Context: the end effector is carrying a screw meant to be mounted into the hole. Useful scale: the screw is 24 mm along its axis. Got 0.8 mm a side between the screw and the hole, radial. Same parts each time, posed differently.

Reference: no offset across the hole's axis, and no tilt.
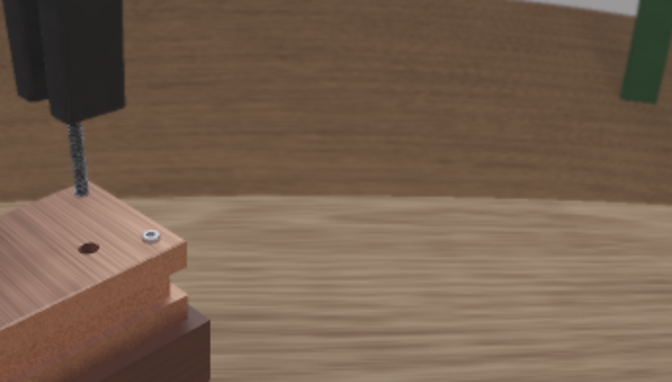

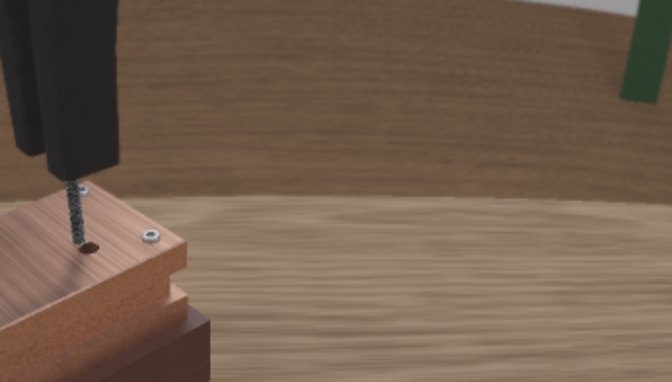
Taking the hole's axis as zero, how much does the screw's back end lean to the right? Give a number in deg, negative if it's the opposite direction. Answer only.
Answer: 0.0
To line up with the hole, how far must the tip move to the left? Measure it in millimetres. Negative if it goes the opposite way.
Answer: -2
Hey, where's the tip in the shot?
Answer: (79, 241)

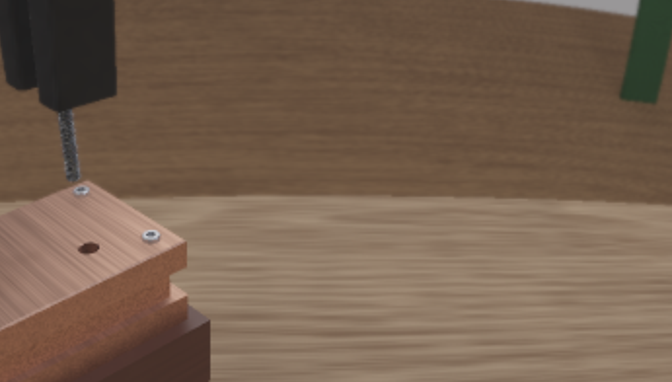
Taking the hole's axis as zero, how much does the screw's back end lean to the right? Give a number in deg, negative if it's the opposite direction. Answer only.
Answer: -0.7
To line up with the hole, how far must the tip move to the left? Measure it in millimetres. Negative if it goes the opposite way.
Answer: -1
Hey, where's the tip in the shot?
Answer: (73, 178)

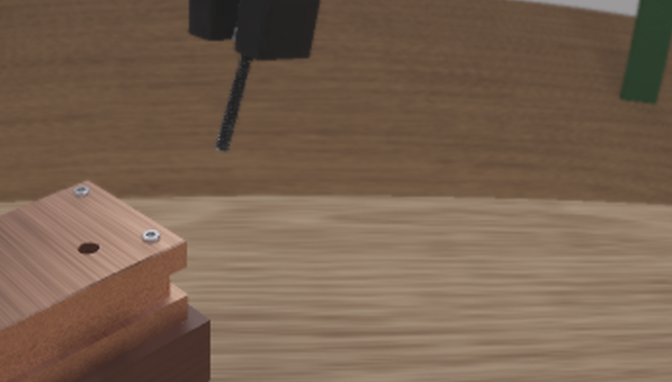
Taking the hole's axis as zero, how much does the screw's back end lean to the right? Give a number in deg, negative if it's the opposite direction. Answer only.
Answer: 16.4
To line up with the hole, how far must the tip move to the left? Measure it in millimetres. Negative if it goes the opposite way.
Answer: 28
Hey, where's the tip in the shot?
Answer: (221, 150)

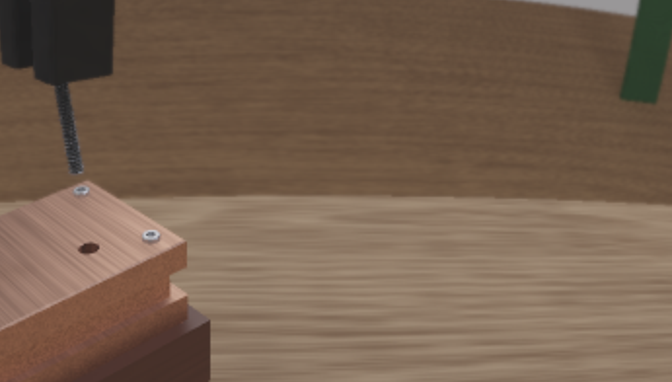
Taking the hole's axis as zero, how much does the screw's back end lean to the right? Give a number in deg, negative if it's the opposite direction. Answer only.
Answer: -3.6
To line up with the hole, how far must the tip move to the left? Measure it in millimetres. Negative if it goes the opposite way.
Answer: -1
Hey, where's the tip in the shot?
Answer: (76, 172)

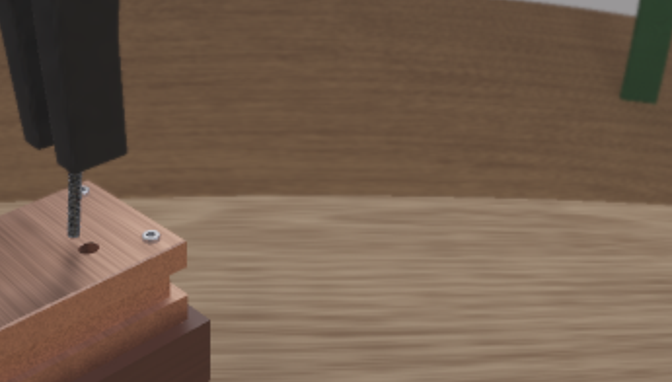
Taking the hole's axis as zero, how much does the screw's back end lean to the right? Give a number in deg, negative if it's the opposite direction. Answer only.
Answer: 7.8
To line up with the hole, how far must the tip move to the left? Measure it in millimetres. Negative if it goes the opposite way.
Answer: -3
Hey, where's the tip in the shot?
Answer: (73, 235)

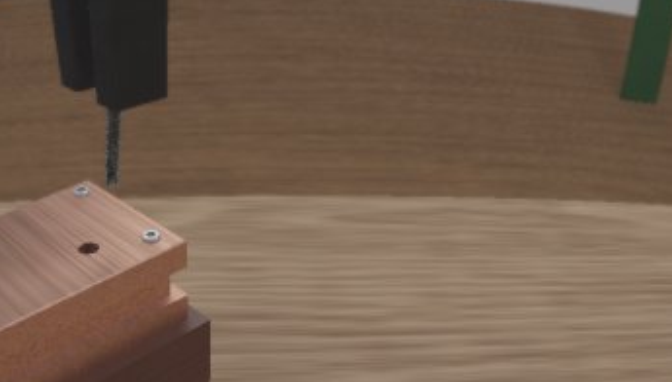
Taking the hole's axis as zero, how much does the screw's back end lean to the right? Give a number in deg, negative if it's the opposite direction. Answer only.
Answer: 6.6
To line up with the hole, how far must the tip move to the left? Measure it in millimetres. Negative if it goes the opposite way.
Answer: 6
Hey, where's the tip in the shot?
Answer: (111, 183)

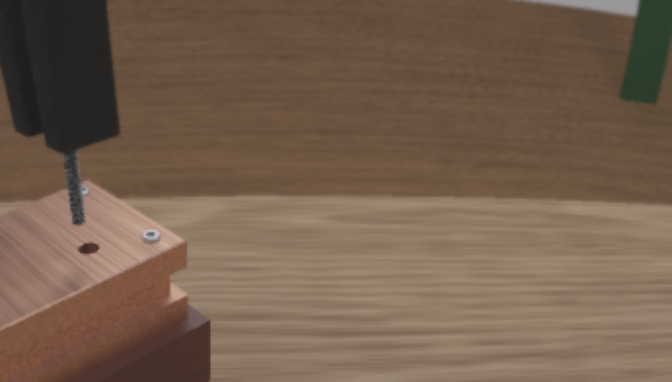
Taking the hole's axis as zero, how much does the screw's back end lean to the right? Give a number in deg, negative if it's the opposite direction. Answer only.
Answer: -0.5
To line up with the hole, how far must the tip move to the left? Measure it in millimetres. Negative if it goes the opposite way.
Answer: -1
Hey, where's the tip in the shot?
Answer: (79, 222)
